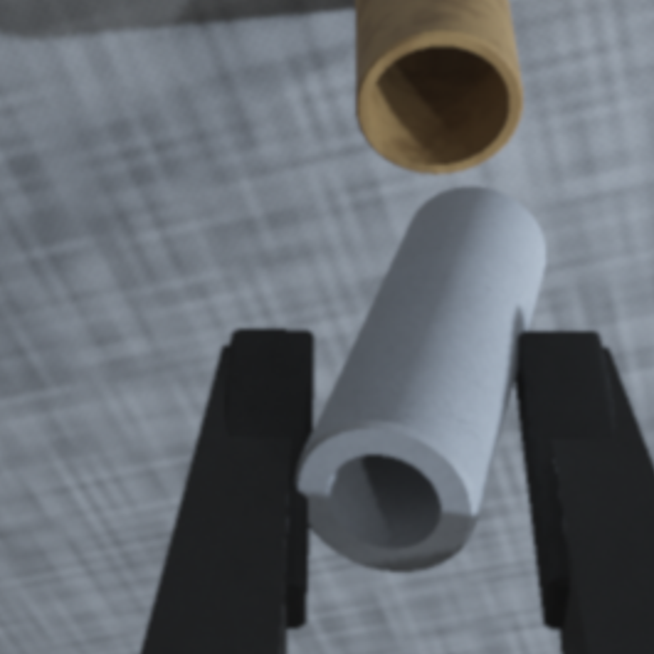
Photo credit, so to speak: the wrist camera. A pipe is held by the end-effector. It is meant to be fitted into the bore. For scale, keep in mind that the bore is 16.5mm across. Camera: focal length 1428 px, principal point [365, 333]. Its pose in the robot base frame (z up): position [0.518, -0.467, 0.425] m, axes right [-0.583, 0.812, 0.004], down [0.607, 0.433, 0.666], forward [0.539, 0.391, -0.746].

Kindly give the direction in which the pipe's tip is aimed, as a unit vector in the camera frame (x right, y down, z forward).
[0.23, -0.50, 0.83]

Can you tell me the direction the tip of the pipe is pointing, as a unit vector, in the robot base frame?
[0.01, 0.30, -0.96]

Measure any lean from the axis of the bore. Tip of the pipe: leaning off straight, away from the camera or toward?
Away

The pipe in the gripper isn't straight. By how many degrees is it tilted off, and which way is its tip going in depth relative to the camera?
12°, tip away from the camera

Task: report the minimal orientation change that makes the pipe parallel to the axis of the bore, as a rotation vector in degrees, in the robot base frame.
[-17, 1, 0]

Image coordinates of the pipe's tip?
[475, 251]

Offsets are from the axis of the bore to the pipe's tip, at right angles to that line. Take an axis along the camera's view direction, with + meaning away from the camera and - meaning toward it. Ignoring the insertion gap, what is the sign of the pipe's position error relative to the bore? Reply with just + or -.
+

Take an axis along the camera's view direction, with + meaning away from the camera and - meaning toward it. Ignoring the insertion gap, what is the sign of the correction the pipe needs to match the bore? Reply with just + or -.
-

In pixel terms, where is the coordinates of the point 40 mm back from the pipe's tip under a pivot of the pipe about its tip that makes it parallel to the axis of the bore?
[501, 518]

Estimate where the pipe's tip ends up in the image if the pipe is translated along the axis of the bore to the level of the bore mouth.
[467, 178]

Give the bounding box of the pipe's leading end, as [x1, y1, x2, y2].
[405, 186, 545, 313]

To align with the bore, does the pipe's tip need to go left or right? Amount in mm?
Left, 2.6 mm

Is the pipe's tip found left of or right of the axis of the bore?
Right

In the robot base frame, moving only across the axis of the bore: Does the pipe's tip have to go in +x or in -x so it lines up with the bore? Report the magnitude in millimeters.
-x, 6.0 mm

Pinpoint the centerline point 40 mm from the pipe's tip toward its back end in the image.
[402, 450]

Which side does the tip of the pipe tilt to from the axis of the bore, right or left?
Right

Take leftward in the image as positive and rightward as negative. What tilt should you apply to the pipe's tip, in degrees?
12°

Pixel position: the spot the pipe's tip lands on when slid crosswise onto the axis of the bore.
[445, 178]

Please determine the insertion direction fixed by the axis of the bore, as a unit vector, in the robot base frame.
[0.00, 0.00, -1.00]

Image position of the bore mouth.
[439, 107]

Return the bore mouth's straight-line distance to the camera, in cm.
16.9 cm
